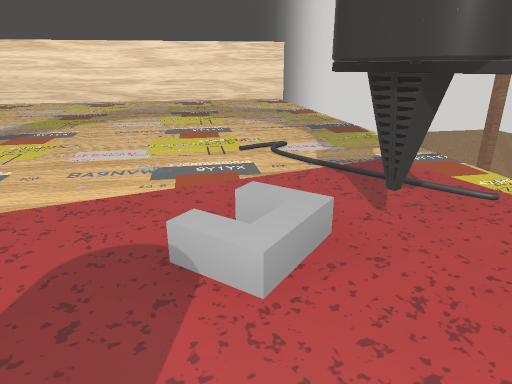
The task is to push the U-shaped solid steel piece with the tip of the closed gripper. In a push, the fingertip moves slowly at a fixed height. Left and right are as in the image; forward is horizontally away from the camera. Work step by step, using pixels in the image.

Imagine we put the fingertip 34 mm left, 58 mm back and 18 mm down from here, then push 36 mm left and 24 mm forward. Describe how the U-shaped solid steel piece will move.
Center of mass: [264, 229]
Path: [362, 261] to [284, 239]
The line of the push goes through the center of mass.
That leaves almost no lever to turn it.
Answer: It slides along with almost no turn.
